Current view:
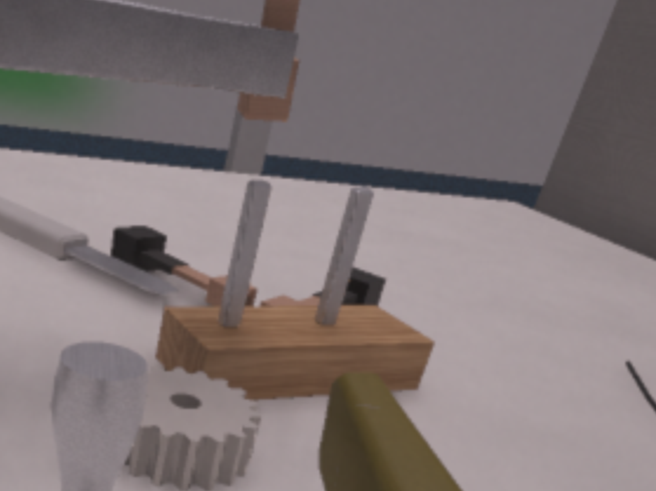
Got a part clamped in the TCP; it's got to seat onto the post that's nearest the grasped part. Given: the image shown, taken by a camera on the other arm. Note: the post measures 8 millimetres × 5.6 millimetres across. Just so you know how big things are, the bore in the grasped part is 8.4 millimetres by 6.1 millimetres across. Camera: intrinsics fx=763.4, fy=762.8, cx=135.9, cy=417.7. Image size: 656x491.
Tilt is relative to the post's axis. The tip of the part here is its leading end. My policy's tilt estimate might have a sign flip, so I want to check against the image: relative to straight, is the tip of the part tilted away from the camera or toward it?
The tip is tilted away from the camera.

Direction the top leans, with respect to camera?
Toward the camera.

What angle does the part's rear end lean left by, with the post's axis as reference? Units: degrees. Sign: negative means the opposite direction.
2

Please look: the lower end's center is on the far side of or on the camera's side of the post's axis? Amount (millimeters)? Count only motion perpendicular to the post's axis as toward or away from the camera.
Hard to tell from this view: somewhere between 8.0 mm to the camera's side and 10.0 mm to the far side. A closer look or another angle would help.

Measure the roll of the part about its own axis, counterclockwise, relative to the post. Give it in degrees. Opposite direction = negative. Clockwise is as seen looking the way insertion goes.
-14

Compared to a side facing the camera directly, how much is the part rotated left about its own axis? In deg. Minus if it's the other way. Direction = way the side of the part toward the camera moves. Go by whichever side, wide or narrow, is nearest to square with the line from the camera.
-17
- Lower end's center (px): (262,115)
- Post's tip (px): (260,181)
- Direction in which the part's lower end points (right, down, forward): [-0.09, 0.81, 0.58]
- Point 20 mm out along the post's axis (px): (273,121)
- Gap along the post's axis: 21.3 mm
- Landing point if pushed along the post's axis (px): (248,180)
